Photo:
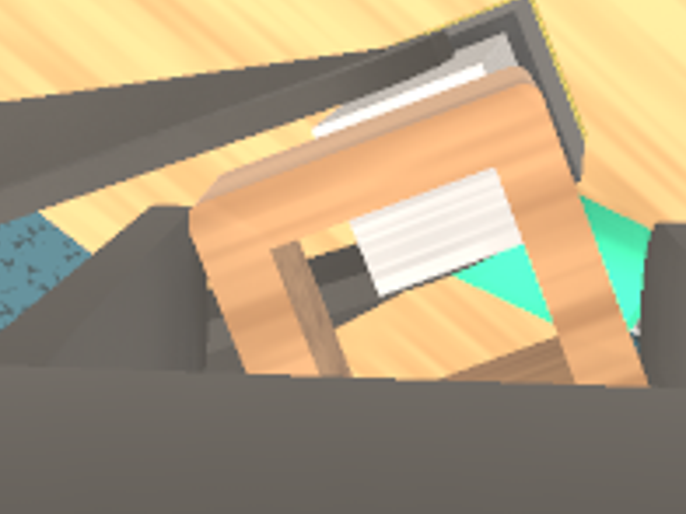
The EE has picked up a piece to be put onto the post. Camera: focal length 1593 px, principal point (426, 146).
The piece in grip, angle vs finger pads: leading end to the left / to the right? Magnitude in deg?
0 deg
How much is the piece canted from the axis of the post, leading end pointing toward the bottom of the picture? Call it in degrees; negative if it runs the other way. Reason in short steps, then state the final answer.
Leading end at (425, 273)
10 mm back along its center line: (424, 297)
If it were straight, that would be at (413, 298)
The difference has a component of 1.3 px toward the top of the picture
At about 10.3 px/mm, that's 1.3 / 10.3 = 0.1 mm
Its tail end leans asin(0.1 / 10) = 1° that way, so its leading end points toward the bottom of the picture
Final answer: 1
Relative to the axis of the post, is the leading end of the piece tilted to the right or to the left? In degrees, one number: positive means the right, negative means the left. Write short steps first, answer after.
Leading end at (425, 273)
10 mm back along its center line: (424, 297)
If it were straight, that would be at (413, 298)
The difference has a component of 11.1 px to the right
At about 10.53 px/mm, that's 11.1 / 10.53 = 1.1 mm
Its tail end leans asin(1.1 / 10) = 6° that way, so its leading end points to the left
Final answer: -6
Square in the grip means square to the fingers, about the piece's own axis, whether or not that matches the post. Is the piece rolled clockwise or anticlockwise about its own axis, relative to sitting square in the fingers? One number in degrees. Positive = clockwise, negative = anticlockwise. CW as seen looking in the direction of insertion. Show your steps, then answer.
Across its leading end, its midline runs from (270, 330) to (582, 216)
Square in the fingers, that would run from (259, 268) to (592, 279)
So it's rolled about 22° anticlockwise
Final answer: -22
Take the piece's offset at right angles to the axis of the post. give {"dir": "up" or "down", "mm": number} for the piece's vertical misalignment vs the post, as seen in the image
{"dir": "down", "mm": 5.8}
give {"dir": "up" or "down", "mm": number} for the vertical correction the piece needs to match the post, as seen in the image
{"dir": "up", "mm": 5.8}
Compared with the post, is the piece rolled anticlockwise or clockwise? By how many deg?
1 deg clockwise
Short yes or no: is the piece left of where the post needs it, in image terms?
No
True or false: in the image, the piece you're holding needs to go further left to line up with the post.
True
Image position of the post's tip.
(429, 181)
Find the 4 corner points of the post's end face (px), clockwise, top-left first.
(311, 129), (481, 63), (548, 234), (379, 296)
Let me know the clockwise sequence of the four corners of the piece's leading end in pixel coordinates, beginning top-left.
(209, 177), (524, 60), (638, 368), (330, 479)
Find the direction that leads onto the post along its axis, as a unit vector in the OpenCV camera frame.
[0.11, -0.15, 0.98]
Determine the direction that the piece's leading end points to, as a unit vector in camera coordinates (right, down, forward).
[0.01, -0.14, 0.99]
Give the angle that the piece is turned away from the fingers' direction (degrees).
0
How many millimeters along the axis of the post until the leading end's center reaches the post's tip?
Can't tell exactly when looking along the axis: probably 9 to 28 mm. A side view would help.
